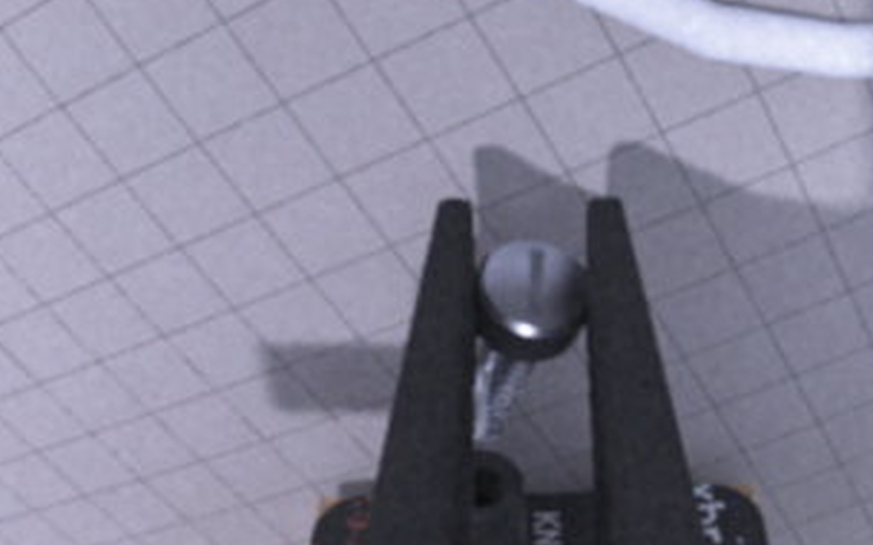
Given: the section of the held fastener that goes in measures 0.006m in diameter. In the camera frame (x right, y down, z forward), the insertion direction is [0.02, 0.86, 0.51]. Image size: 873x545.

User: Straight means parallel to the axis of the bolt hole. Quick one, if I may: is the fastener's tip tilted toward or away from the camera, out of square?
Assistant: Away

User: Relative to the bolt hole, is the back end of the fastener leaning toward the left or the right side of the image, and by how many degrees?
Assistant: Toward the right side, 13 degrees

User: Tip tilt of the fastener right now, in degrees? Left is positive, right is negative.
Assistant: +13°

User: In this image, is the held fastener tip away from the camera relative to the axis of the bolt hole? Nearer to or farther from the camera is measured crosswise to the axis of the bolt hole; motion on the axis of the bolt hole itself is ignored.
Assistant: Yes

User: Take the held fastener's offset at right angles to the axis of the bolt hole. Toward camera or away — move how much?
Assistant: 1.2 mm toward the camera.
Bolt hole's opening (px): (478,482)
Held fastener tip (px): (479,419)
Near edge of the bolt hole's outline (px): (479,502)
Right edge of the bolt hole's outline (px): (504,480)
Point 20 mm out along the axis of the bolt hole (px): (470,368)
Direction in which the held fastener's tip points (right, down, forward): [-0.22, 0.72, 0.66]
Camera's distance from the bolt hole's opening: 14.1 cm
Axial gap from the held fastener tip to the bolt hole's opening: 10.2 mm
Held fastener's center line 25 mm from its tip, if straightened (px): (470,254)
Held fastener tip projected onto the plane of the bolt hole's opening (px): (482,474)
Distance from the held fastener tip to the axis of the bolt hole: 1.3 mm
